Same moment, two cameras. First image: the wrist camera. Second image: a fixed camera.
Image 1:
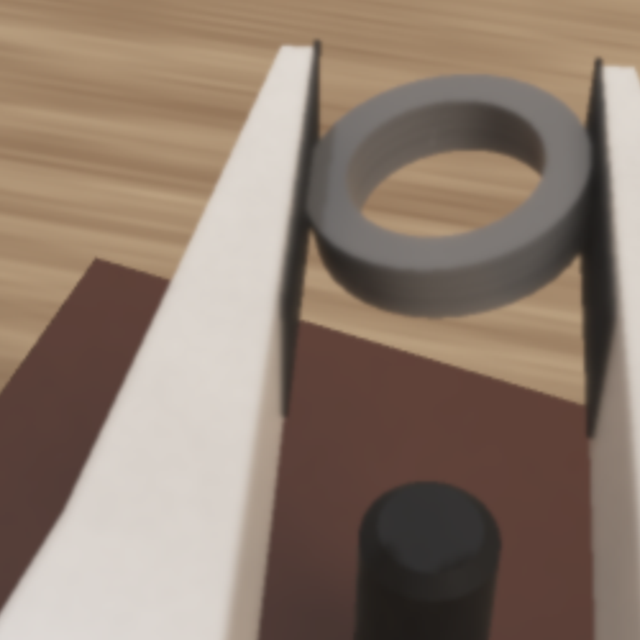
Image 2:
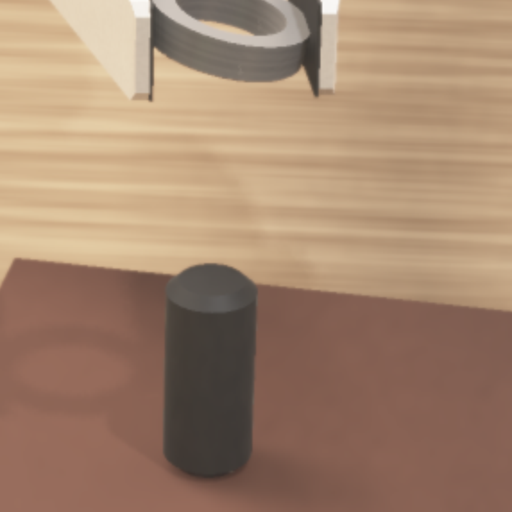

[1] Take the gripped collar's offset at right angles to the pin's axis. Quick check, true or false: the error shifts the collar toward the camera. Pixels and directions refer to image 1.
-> False

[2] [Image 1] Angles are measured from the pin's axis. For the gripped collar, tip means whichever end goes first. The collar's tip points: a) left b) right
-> b

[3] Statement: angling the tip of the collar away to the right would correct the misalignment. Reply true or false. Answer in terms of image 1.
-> false
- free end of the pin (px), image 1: (430,527)
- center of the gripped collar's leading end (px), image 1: (455,216)
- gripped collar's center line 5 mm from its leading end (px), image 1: (447,175)
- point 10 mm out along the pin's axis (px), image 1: (436,468)
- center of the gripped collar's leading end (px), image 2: (221,45)
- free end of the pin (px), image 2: (211,279)
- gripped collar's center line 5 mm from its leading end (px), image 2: (229,16)
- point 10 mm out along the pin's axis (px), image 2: (213,225)
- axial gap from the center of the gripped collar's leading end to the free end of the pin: 42.9 mm
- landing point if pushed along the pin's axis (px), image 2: (215,287)
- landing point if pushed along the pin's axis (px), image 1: (429,506)

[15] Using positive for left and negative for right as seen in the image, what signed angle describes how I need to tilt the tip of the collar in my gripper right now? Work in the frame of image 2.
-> -12°

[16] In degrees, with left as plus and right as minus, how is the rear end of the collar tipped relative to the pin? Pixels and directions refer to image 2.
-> -12°
